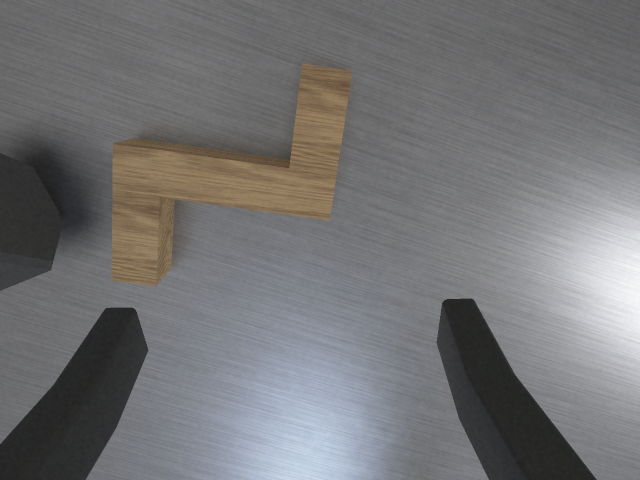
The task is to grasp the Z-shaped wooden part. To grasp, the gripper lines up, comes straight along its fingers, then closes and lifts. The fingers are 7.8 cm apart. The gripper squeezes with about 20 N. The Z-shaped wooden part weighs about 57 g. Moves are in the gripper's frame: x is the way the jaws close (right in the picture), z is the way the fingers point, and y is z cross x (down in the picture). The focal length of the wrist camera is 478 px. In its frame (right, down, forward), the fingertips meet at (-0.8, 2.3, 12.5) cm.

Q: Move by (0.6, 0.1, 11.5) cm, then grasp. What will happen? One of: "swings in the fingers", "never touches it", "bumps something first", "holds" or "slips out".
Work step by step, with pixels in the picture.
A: Open fingertips: (230, 160) and (398, 155)
Their height above the table: 1.2 cm
Way in: a finger hits the Z-shaped wooden part at (225, 188).
Answer: bumps something first

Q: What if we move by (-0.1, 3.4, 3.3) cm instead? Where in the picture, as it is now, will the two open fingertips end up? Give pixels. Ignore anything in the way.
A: (189, 336) and (406, 331)

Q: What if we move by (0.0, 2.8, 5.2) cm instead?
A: (200, 290) and (402, 285)

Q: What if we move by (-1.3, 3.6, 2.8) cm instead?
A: (152, 352) and (373, 347)

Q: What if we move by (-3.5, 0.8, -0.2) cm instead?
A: (16, 361) and (304, 353)
